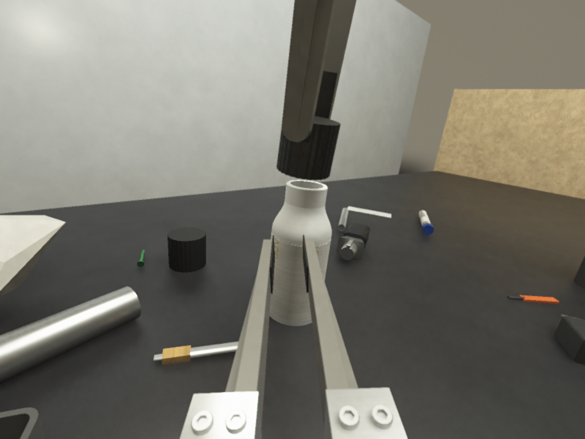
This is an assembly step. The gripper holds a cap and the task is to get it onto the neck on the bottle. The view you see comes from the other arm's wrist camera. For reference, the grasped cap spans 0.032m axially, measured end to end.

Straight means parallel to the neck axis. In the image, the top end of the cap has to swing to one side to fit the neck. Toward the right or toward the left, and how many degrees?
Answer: Toward the left, 3°

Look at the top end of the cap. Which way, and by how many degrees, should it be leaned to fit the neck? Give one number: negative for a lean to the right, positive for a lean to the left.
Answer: +3°

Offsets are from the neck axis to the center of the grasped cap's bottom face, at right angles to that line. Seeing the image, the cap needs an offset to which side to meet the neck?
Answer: The right

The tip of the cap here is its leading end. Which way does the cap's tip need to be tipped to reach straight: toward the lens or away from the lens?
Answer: Toward the lens, by 7°.

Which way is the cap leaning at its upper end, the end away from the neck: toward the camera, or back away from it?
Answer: Toward the camera

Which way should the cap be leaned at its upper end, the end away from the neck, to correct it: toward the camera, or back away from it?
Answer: Back away from it

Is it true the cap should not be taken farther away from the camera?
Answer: No

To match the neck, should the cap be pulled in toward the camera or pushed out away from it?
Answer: Pushed out
